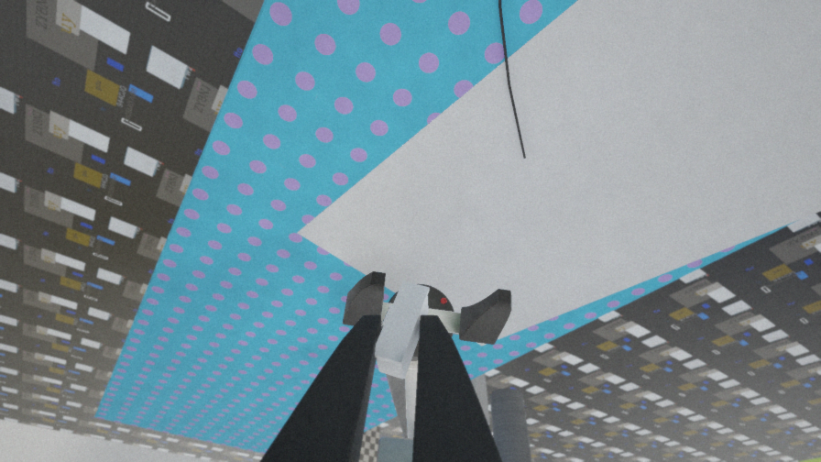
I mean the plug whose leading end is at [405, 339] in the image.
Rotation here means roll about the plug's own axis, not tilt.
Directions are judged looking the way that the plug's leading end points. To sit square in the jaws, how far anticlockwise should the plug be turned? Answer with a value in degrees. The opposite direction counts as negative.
+16.9
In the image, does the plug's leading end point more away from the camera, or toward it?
away
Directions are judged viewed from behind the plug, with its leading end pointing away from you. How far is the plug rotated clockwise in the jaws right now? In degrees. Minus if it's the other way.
+16.9
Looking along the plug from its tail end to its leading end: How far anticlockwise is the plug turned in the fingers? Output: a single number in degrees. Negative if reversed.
-16.9
